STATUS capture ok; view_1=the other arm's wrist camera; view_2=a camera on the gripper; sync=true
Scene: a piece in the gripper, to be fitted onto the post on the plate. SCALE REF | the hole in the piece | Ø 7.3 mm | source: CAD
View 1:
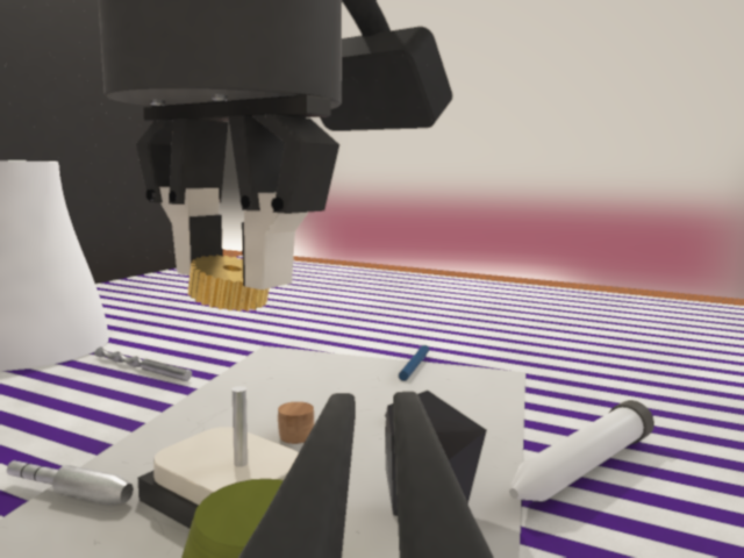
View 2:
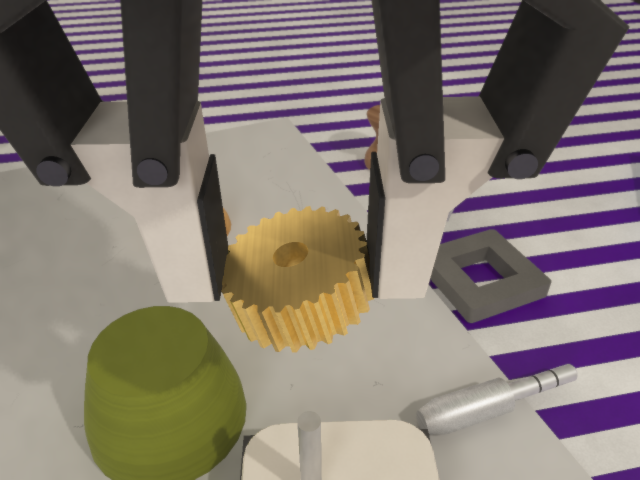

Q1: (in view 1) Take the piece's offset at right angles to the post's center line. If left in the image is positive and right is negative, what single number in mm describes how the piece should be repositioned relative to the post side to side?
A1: -3 mm
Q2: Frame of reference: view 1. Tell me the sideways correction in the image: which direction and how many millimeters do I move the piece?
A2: Right, 3 mm
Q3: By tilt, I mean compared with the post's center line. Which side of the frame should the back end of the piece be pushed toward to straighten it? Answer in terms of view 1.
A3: Left
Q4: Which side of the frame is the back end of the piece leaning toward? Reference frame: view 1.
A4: Right
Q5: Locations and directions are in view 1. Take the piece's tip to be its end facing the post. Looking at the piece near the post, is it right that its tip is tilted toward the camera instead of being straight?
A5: No
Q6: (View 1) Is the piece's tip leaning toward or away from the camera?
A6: It's leaning away from the camera.
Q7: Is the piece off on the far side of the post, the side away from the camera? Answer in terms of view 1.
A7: No
